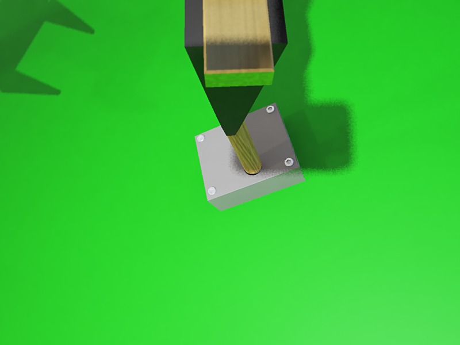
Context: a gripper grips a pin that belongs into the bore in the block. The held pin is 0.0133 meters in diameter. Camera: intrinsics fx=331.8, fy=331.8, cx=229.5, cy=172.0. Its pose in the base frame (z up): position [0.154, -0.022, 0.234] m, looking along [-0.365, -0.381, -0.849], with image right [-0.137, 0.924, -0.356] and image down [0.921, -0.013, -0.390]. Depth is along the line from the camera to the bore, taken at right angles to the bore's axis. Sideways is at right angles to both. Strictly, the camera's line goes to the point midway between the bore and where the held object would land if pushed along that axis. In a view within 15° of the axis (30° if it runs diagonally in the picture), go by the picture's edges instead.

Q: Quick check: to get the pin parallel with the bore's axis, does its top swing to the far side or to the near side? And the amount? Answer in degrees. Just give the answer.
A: Near side, 2.4°
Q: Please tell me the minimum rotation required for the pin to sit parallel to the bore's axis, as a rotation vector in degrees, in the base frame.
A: [3, 6, 0]
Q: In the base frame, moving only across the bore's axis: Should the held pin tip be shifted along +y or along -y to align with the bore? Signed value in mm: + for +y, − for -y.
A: -0.7
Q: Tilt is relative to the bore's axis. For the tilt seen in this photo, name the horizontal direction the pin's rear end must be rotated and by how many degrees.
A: Left, 6.0°
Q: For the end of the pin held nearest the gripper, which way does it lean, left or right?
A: right
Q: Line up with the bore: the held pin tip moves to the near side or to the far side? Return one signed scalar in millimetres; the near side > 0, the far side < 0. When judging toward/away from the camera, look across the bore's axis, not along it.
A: -0.6
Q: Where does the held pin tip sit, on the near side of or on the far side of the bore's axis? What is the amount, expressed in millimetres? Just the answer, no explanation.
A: Near side, 0.6 mm
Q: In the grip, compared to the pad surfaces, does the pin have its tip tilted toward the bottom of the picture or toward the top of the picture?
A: Down
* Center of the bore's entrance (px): (253, 166)
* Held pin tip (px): (252, 165)
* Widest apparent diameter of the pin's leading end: 19 px
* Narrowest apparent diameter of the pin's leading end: 15 px
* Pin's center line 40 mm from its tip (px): (237, 133)
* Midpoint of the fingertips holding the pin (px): (230, 121)
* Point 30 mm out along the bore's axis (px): (239, 147)
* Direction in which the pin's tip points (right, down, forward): [0.29, 0.48, 0.83]
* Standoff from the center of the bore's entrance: 2.5 mm
